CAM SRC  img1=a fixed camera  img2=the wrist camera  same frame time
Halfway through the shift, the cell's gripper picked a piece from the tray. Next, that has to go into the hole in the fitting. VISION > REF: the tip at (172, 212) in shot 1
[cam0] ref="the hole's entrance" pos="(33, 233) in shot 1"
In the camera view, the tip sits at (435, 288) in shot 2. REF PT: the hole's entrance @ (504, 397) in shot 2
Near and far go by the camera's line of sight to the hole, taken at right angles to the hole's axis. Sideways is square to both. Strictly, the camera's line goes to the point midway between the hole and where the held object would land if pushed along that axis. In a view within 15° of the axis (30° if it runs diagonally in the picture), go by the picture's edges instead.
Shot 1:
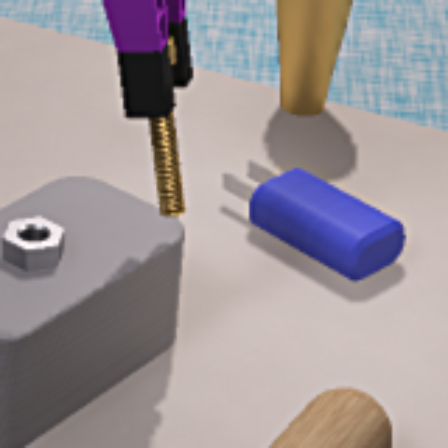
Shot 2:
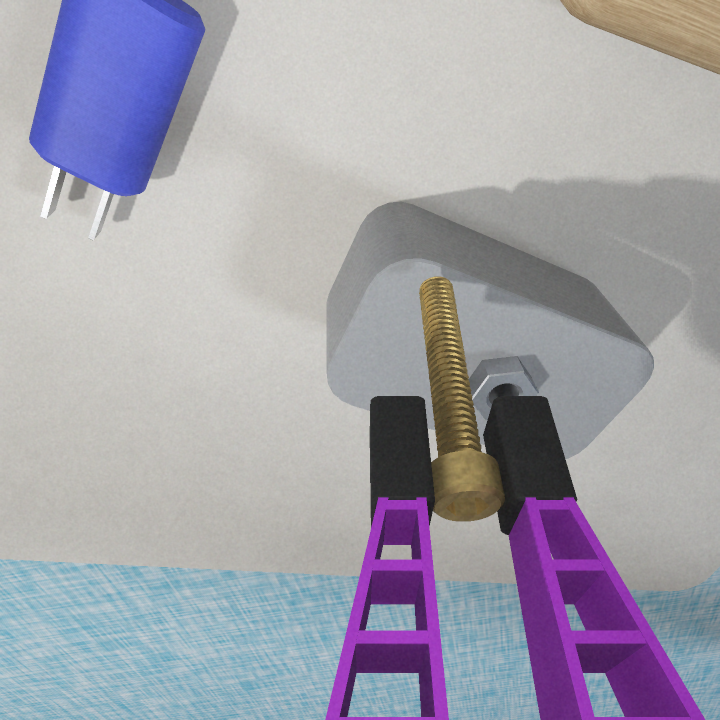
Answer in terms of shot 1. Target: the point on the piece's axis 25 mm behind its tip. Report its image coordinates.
(163, 135)
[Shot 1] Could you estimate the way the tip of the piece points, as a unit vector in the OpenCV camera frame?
[0.14, 0.93, 0.34]
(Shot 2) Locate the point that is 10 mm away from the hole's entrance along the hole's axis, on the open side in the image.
(514, 422)
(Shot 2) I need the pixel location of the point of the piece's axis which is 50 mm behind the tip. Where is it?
(463, 479)
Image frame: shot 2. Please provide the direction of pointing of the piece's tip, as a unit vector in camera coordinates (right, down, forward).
[0.00, -0.74, 0.67]
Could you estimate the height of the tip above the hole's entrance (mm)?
2 mm
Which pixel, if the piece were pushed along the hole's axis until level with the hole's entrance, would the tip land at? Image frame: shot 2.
(434, 284)
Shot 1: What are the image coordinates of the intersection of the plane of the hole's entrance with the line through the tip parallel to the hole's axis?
(172, 218)
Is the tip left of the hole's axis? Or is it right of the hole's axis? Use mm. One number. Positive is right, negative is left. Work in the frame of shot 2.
-6
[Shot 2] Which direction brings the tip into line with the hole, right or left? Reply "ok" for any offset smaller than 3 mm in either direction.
right
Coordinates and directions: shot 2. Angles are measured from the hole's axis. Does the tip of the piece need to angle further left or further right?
Further left
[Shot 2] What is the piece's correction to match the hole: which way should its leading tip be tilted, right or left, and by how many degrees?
Left, 7 degrees
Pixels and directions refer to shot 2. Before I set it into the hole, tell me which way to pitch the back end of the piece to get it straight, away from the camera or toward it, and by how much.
Toward the camera by 9°
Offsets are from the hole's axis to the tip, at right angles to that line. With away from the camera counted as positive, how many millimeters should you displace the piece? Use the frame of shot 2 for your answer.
42 mm
